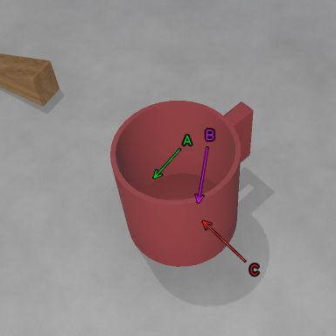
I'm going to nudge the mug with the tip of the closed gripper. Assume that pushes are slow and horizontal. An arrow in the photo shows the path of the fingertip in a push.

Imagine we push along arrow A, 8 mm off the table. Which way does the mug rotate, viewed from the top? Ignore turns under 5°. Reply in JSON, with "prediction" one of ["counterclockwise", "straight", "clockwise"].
{"prediction": "counterclockwise"}
